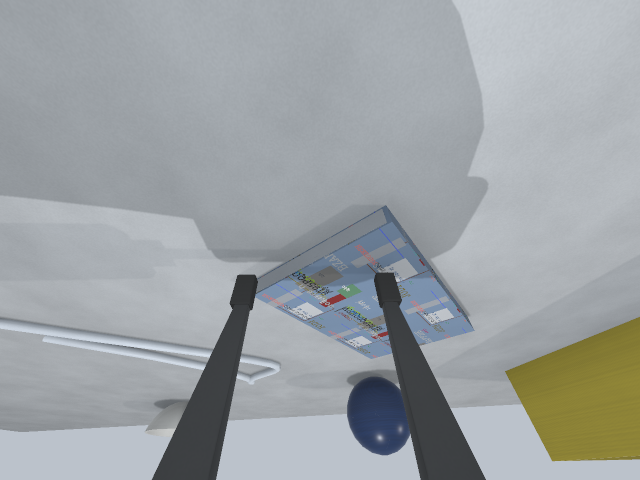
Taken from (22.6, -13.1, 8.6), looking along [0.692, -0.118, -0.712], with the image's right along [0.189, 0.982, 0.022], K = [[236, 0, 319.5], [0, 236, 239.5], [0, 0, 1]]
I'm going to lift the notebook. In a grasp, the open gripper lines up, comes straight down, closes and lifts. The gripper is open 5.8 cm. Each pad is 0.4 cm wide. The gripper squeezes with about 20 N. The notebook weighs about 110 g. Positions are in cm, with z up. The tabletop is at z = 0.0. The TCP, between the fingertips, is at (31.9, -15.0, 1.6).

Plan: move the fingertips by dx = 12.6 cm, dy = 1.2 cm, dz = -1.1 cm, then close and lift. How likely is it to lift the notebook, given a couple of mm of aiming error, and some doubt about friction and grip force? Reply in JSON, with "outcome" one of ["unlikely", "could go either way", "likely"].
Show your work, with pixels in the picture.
Open fingertips: (324, 349) and (389, 348)
Their height above the table: 0.5 cm
Way in: clear.
The fingers overlap it by 0.6 cm from their tips.
They meet a corner or a slope.
That's too steep for friction to hold.
Answer: {"outcome": "unlikely"}
